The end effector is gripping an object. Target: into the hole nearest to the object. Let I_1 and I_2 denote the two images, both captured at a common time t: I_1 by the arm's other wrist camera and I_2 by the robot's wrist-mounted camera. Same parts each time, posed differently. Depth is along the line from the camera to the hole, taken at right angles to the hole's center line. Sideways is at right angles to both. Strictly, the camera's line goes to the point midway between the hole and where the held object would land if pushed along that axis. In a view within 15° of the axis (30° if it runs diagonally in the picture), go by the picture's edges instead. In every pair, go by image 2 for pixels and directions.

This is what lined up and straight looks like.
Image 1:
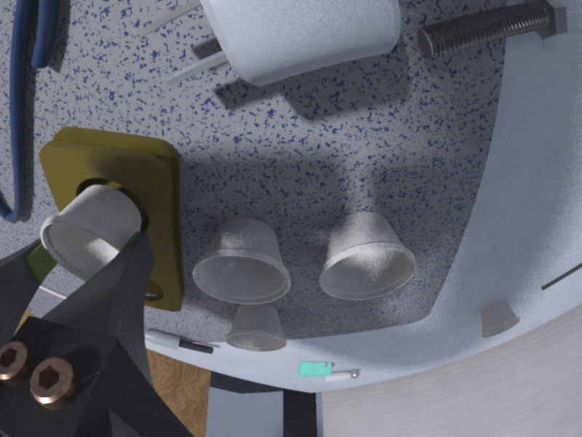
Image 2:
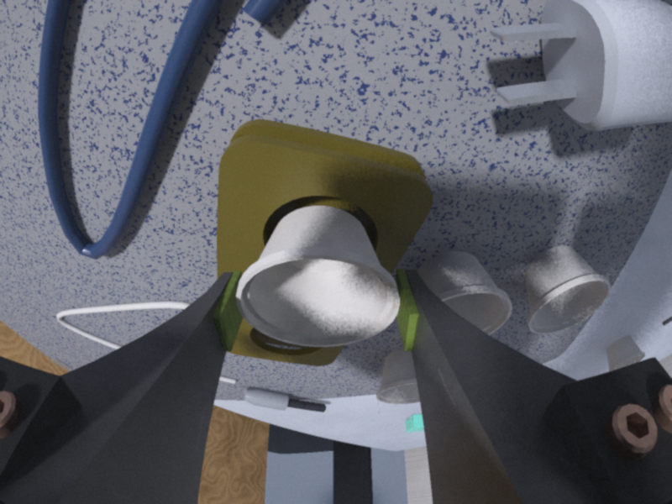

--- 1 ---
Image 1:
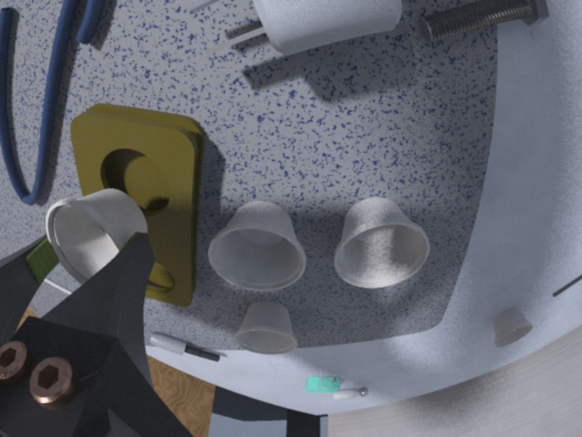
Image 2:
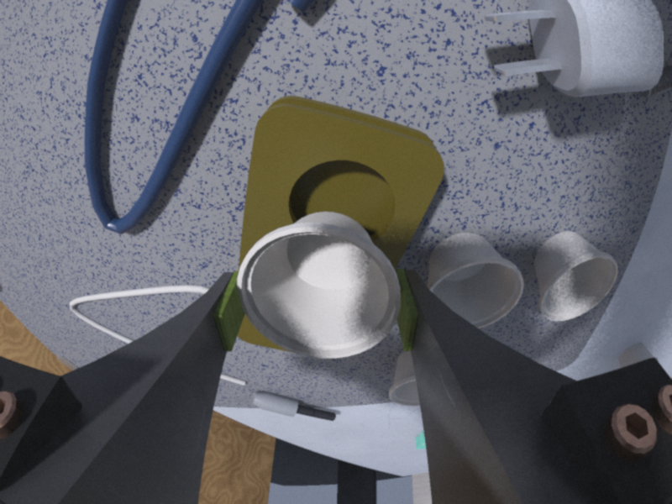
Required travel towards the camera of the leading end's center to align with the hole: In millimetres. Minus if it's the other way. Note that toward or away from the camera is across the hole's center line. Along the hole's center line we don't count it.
7.2
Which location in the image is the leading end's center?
[328, 253]

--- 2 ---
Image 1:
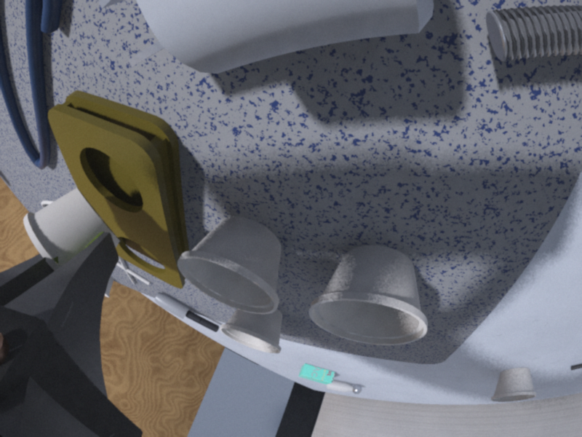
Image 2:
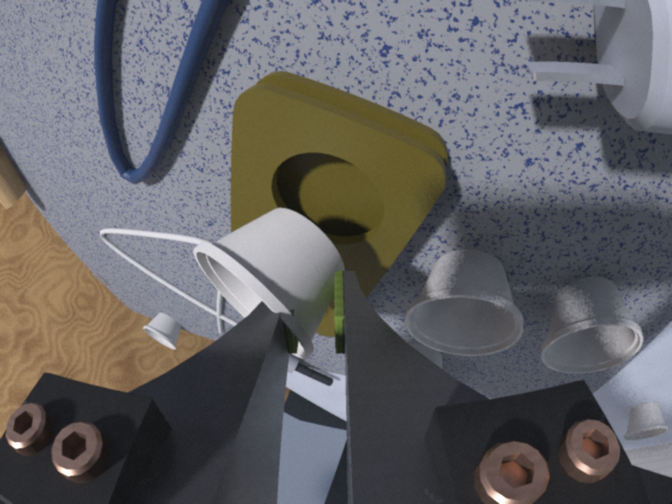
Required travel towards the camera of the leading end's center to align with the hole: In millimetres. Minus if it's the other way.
7.2
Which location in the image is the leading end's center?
[305, 246]

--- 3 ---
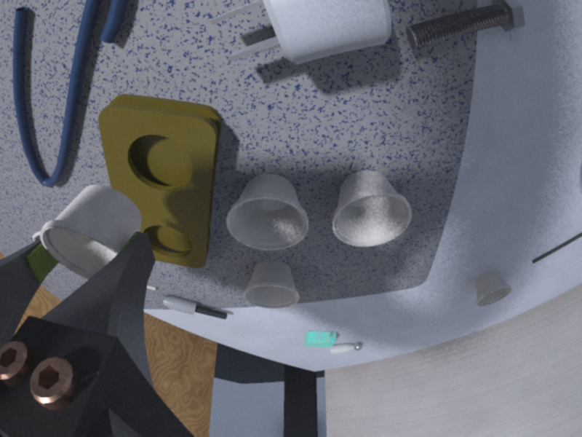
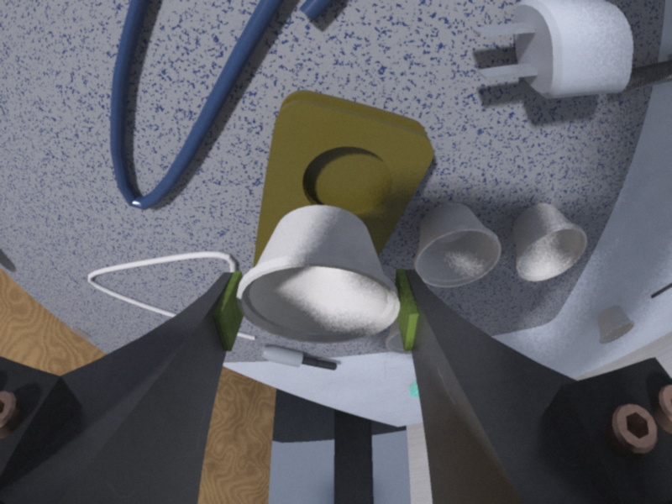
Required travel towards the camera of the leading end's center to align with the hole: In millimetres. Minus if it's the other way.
-4.9
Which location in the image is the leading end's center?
[321, 239]

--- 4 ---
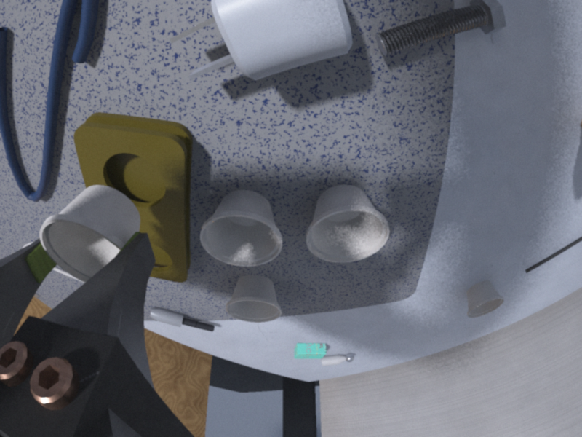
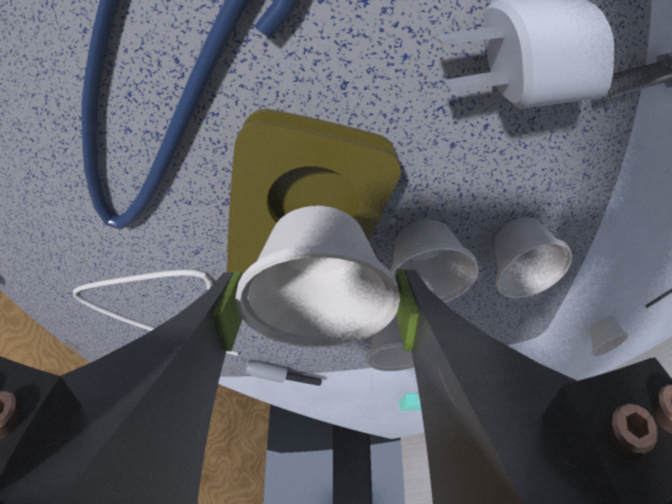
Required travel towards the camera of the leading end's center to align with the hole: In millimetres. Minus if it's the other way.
-6.4
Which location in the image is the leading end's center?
[317, 242]
